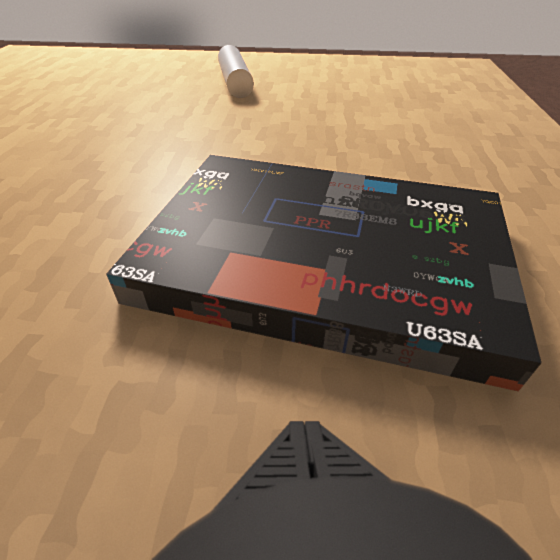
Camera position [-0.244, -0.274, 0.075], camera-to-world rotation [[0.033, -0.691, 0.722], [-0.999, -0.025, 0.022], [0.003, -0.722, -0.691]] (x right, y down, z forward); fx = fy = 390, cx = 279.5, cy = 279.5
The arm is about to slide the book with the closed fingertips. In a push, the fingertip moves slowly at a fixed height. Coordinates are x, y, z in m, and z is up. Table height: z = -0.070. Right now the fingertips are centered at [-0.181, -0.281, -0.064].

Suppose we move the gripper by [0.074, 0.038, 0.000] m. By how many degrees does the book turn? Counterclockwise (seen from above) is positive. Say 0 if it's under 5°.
-14
